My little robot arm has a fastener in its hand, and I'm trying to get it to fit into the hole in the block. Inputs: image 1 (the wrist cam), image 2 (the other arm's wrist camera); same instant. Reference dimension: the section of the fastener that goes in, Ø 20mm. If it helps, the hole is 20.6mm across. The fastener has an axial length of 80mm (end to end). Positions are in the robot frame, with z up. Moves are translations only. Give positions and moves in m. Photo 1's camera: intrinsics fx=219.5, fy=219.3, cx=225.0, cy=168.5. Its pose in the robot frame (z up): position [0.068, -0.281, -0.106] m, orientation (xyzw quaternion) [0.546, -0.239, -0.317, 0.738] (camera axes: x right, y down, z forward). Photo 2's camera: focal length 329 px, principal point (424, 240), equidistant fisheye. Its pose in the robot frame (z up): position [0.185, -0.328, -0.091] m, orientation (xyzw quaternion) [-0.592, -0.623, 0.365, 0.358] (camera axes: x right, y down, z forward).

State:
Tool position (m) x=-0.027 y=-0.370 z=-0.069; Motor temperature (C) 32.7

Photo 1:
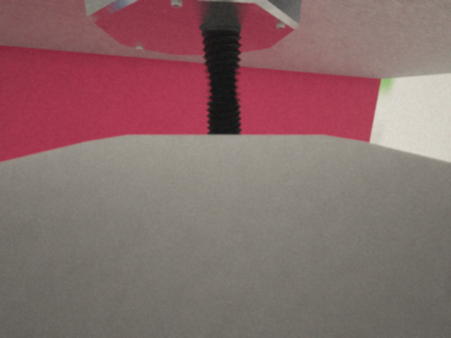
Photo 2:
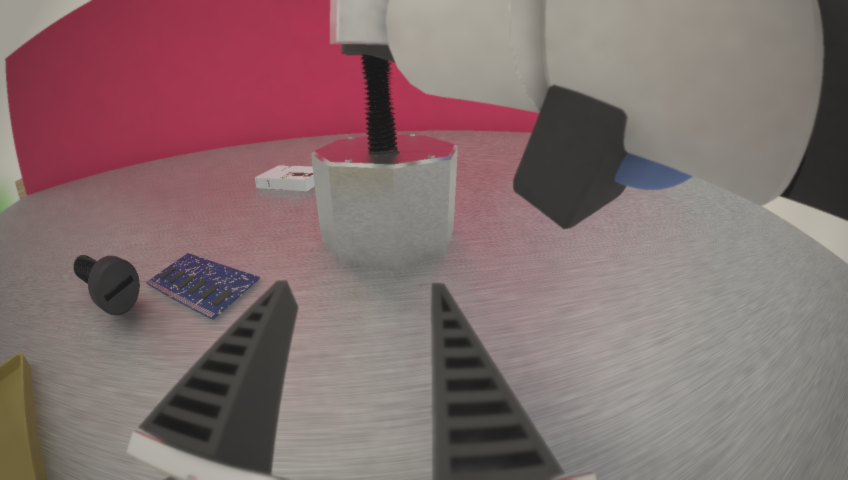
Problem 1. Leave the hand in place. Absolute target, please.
x=-0.027 y=-0.370 z=-0.069
